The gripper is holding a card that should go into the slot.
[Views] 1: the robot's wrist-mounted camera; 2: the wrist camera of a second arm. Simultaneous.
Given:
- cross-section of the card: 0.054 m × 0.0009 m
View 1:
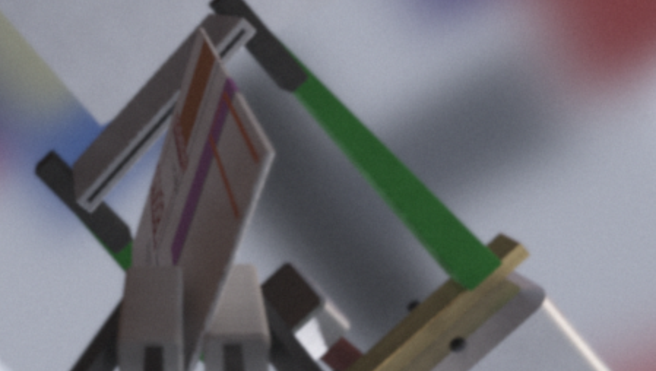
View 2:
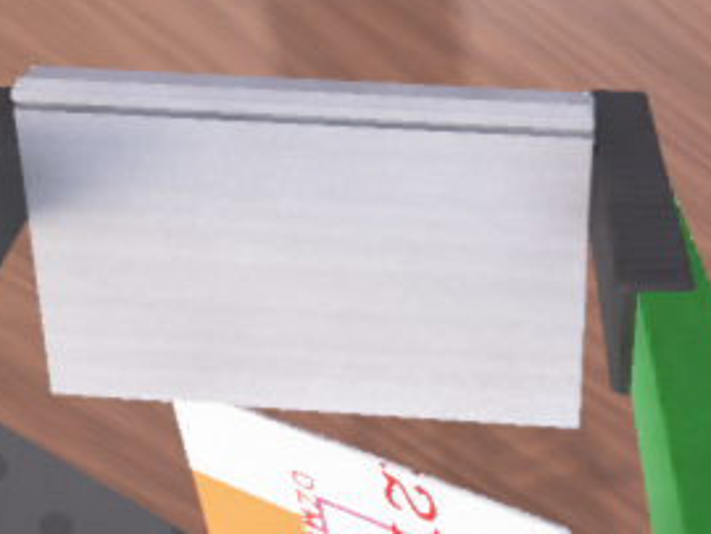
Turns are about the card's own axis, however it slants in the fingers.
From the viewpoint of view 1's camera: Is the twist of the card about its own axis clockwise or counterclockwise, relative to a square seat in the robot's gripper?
clockwise
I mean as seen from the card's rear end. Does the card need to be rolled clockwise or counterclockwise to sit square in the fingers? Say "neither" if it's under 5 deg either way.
counterclockwise
